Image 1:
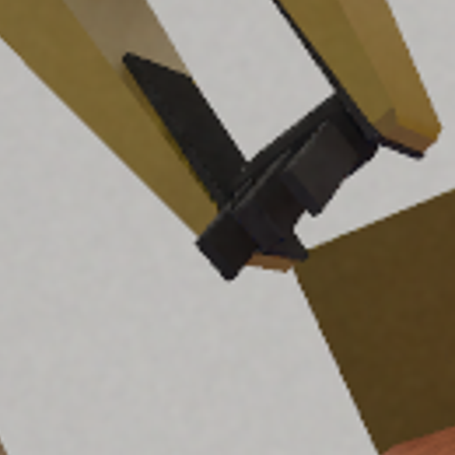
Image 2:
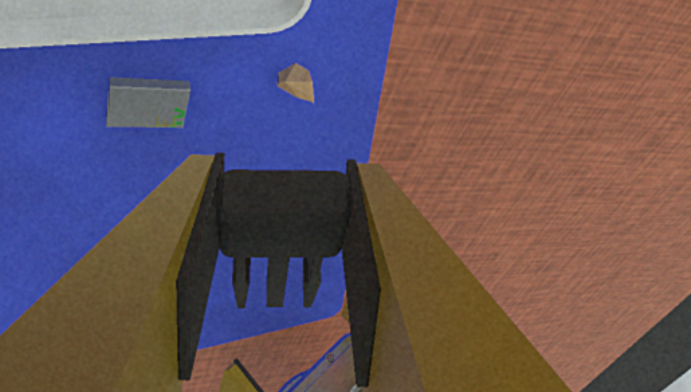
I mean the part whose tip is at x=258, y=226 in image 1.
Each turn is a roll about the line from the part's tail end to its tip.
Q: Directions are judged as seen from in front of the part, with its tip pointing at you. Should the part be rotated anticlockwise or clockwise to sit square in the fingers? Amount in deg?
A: anticlockwise, 4°
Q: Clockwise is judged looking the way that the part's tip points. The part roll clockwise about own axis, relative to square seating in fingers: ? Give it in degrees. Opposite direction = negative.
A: -4
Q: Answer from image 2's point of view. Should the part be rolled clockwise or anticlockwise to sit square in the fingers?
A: clockwise
